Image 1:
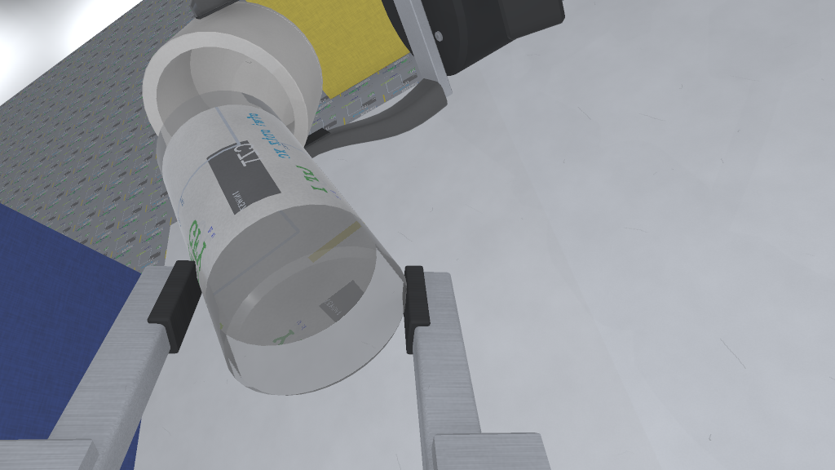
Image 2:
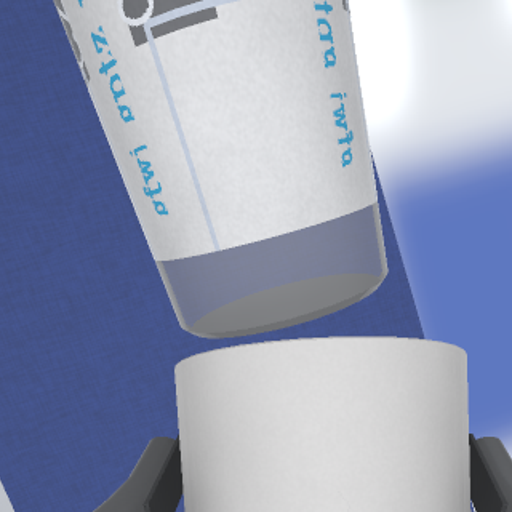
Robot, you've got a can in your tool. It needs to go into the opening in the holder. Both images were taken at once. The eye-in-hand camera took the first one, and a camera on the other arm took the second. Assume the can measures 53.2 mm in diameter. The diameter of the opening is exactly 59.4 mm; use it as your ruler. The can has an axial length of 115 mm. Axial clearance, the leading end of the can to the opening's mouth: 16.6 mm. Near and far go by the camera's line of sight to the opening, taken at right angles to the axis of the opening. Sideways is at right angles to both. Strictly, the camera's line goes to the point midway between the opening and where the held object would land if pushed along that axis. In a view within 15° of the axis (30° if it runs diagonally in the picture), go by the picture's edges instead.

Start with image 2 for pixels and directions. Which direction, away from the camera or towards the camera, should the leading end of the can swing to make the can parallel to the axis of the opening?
towards

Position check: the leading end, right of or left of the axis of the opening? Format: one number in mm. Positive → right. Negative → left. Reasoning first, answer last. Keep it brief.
Leading end at x=285, y=302, opening at x=320, y=366
Gap along the axis ≈ 16.6 mm
Pushed straight in, it lands at x=288, y=368
Its miss has a component of 32.3 px left
Scale that way ≈ 3.91 px/mm
Offset = 32.3 / 3.91 = 8.3 mm
Final answer: -8.3

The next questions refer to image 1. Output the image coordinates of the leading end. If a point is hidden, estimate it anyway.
x=224, y=149

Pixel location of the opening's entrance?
x=226, y=114

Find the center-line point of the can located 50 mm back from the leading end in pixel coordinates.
x=258, y=209

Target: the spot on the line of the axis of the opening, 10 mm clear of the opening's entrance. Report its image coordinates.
x=220, y=125

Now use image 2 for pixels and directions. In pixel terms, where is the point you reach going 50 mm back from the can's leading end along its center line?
x=217, y=48

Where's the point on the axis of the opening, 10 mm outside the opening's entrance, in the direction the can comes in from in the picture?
x=318, y=326

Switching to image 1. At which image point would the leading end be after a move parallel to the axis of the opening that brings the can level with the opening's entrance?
x=235, y=131
